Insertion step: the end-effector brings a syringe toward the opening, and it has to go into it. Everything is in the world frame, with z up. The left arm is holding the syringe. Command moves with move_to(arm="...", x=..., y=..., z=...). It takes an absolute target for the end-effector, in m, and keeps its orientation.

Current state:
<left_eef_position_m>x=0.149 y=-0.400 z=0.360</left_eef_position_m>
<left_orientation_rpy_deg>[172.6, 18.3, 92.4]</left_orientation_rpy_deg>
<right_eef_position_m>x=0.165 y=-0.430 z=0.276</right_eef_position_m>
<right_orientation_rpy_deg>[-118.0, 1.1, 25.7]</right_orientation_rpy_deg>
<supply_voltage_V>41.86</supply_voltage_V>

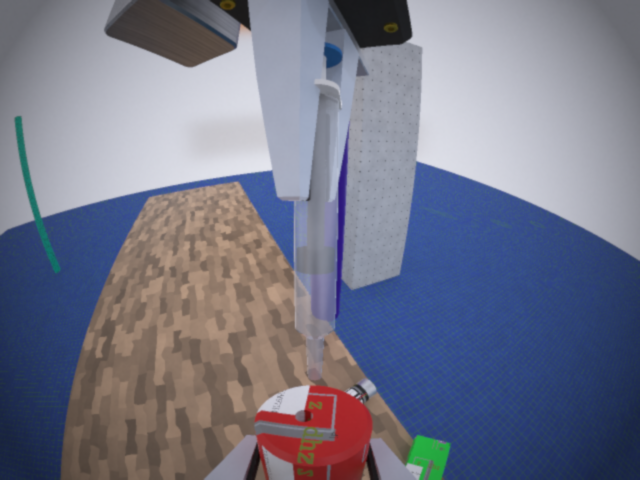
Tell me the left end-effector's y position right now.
-0.400 m
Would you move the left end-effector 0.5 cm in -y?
move_to(arm="left", x=0.149, y=-0.405, z=0.360)
